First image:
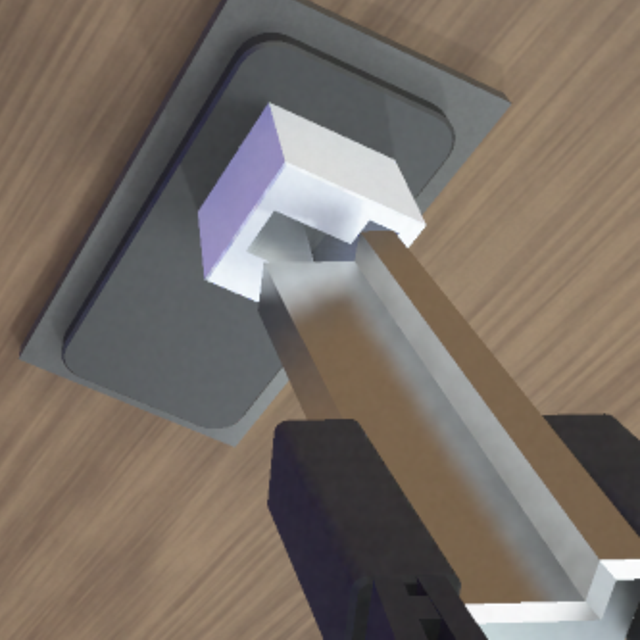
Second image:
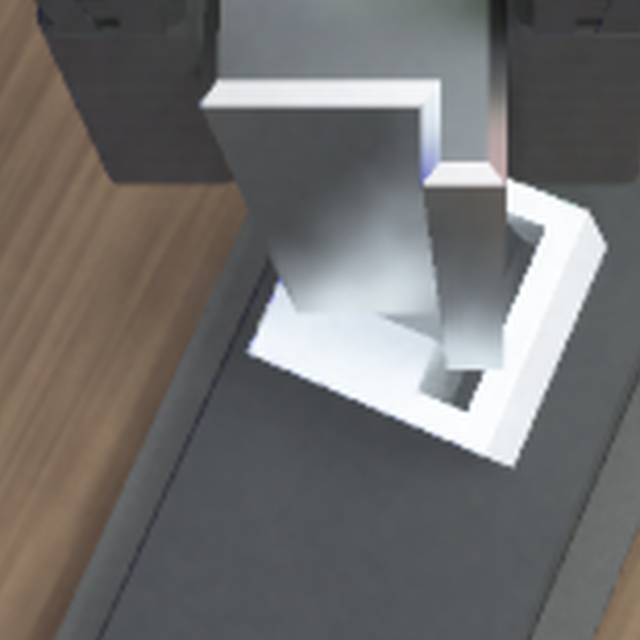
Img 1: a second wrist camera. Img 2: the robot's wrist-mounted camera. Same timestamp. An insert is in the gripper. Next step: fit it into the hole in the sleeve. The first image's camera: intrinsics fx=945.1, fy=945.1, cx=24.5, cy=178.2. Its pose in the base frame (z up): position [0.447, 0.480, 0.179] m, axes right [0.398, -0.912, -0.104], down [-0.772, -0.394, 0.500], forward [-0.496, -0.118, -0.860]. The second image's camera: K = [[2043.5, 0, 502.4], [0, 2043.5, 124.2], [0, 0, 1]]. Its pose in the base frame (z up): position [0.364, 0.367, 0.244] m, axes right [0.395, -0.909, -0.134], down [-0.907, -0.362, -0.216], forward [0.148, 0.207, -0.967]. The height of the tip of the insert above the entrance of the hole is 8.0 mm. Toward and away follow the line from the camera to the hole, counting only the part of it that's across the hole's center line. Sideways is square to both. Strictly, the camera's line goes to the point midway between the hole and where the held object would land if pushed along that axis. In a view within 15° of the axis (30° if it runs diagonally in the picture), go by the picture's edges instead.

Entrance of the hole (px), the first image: [312, 254]
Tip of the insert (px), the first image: [320, 282]
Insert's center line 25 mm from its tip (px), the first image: [376, 377]
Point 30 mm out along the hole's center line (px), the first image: [345, 373]
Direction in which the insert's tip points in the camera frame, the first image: [-0.03, -0.43, 0.90]
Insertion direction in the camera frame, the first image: [0.10, -0.50, 0.86]
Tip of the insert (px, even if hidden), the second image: [401, 269]
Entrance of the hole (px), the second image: [416, 281]
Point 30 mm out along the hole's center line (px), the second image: [356, 232]
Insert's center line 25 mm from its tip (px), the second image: [388, 202]
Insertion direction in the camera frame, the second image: [0.13, 0.22, 0.97]
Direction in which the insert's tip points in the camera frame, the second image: [0.00, 0.30, 0.95]
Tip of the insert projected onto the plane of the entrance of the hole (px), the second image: [416, 281]
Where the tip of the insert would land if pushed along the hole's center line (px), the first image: [312, 254]
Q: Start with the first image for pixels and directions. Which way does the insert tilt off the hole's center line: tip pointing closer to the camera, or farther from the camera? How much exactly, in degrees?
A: 2° farther
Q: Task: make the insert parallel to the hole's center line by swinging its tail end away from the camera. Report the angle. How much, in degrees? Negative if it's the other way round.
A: 2
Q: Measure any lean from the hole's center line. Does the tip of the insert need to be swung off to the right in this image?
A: Yes.
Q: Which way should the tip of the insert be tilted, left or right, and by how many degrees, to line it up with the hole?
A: Right, 9 degrees
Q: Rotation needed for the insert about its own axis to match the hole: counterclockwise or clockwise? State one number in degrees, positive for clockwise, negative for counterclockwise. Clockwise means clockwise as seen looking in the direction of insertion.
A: 24
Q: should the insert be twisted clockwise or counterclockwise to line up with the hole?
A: clockwise
